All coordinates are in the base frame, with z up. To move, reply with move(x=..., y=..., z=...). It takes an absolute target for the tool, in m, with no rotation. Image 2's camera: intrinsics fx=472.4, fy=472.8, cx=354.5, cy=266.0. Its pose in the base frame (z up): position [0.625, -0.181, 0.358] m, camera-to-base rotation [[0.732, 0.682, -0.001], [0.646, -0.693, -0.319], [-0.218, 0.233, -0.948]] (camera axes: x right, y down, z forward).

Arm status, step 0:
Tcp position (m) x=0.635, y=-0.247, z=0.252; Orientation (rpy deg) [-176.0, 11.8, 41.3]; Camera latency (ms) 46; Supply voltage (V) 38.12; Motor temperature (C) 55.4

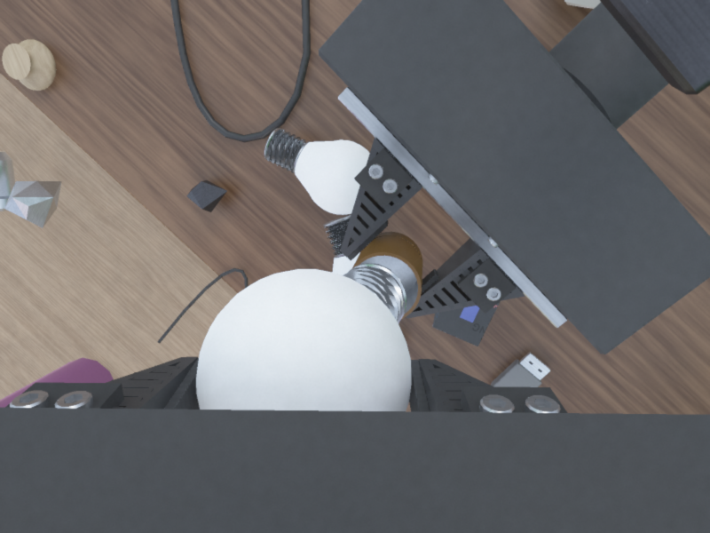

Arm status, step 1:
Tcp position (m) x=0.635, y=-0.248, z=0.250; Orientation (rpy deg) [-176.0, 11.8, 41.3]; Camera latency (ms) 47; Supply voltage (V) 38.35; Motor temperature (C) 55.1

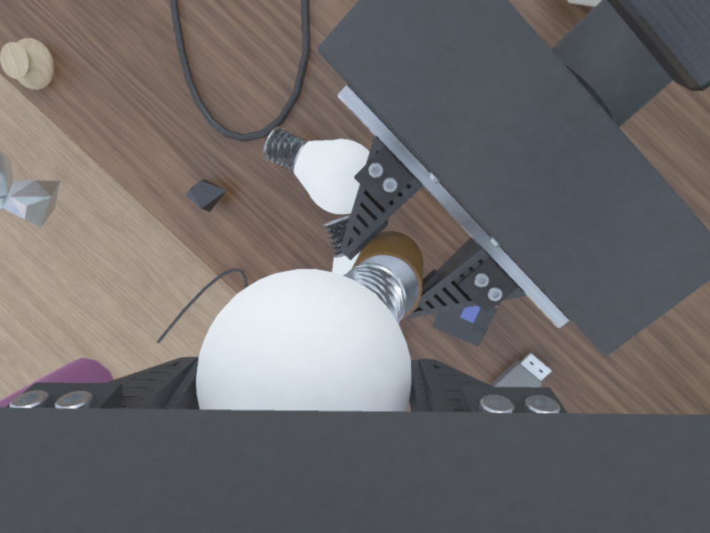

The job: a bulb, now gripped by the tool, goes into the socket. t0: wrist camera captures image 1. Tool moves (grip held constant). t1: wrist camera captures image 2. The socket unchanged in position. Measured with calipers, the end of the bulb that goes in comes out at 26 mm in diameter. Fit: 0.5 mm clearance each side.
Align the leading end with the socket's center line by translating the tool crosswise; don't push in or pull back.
move(x=0.638, y=-0.248, z=0.250)
